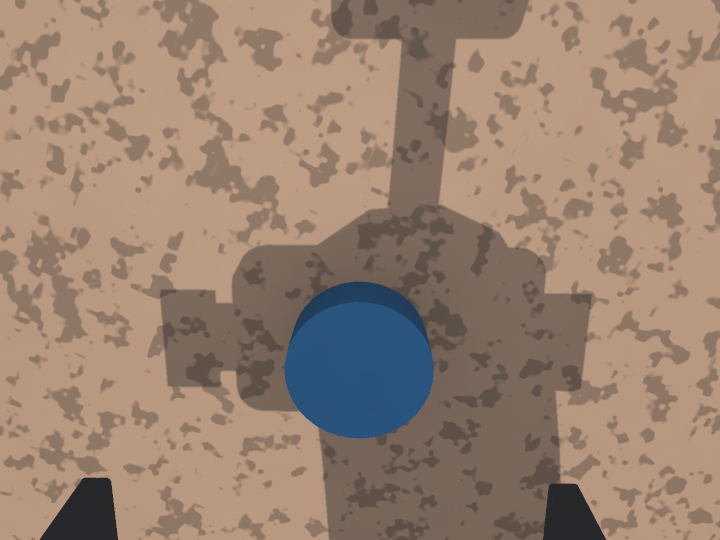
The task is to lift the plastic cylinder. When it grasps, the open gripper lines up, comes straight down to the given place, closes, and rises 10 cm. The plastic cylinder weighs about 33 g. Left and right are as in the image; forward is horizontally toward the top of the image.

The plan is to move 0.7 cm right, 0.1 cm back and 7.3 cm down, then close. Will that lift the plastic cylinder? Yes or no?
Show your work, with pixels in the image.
Open fingertips: (220, 377) and (506, 380)
Their height above the table: 1.1 cm
Way in: clear.
The fingers overlap it by 1.0 cm from their tips.
Width at the pads: 4.6 cm
Once gripped, the pads press on it head-on.
Weight: about 33 g
Center of mass: (359, 358), 0.7 cm horizontally from the middle of where it's gripped
The pads can hold that.
Answer: Yes

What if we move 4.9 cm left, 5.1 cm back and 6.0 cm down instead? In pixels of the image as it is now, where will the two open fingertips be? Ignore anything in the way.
(56, 527) and (339, 531)

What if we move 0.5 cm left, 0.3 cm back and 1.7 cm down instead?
(126, 482) and (505, 487)

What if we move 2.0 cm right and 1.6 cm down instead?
(222, 475) and (606, 480)

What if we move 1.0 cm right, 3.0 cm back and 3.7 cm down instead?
(207, 523) and (534, 527)

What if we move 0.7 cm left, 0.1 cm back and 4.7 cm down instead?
(154, 417) and (477, 421)

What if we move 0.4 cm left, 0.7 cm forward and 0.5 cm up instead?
(87, 504) and (532, 510)
